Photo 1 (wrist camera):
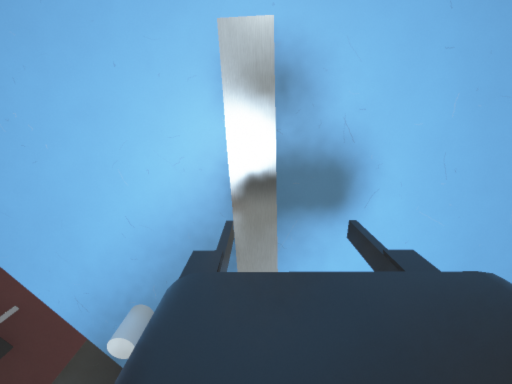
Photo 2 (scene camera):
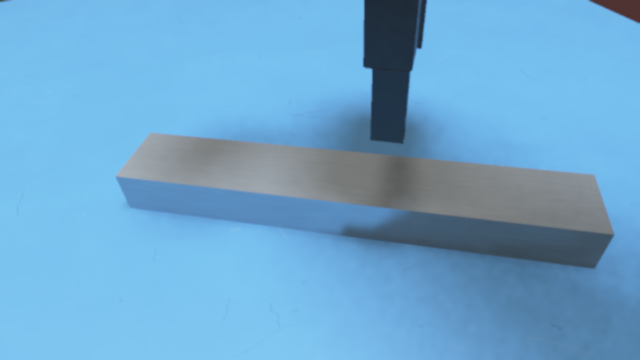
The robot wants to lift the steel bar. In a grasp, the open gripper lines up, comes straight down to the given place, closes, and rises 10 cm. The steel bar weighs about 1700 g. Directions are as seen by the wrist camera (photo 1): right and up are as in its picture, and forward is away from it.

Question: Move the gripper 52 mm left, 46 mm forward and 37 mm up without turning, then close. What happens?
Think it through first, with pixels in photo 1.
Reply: Open fingertips: (182, 179) and (268, 179)
Their height above the table: 7 mm
Way in: a finger hits the steel bar at (275, 190).
Answer: A finger hits the steel bar on the way in.

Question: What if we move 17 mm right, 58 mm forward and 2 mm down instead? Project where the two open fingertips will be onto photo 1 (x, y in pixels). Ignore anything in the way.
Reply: (257, 220) and (338, 220)

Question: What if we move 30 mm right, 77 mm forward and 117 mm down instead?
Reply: (269, 326) and (344, 326)

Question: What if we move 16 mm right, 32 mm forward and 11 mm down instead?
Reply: (256, 235) and (349, 234)

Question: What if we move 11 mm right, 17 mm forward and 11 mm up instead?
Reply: (249, 211) and (351, 210)

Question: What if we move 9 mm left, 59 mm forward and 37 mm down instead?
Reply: (230, 256) and (311, 255)

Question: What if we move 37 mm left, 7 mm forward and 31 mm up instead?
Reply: (184, 184) and (292, 183)

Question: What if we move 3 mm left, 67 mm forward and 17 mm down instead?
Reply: (237, 233) and (315, 233)
